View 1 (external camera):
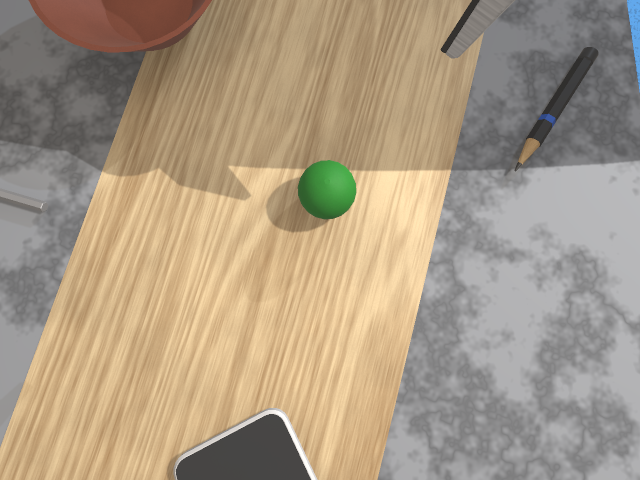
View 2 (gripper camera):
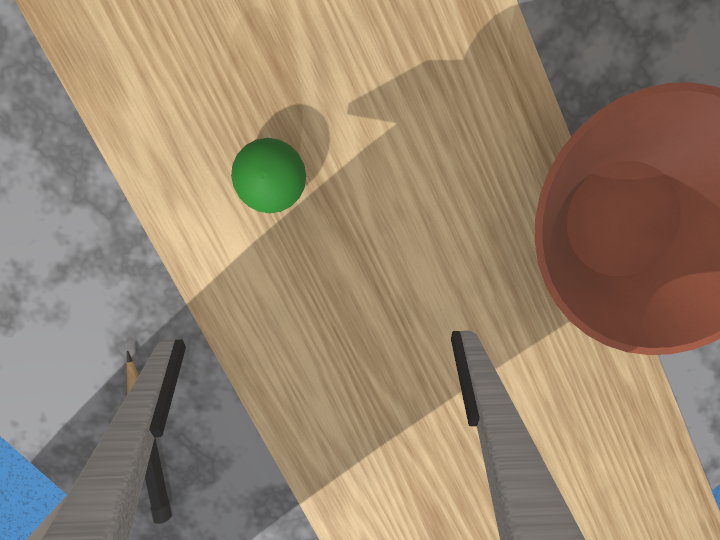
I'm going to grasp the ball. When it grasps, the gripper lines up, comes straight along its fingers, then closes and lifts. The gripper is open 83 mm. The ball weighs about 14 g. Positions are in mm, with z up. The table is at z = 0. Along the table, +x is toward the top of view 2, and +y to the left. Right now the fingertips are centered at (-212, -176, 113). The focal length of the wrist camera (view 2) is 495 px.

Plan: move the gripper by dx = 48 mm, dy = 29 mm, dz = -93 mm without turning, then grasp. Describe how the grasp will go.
It's held firmly, and lifts cleanly.

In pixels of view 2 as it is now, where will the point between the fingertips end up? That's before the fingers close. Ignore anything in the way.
(268, 184)

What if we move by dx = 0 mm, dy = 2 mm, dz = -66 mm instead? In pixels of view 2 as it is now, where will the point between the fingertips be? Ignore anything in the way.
(322, 293)

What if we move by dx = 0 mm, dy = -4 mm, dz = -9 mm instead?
(333, 330)
